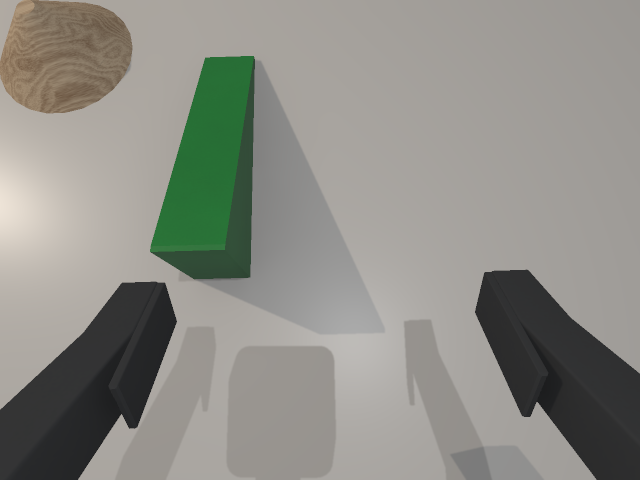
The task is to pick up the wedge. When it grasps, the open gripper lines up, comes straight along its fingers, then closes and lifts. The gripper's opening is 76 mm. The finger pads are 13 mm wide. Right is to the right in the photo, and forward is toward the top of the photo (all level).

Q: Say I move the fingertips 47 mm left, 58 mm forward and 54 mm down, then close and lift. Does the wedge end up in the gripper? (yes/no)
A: yes
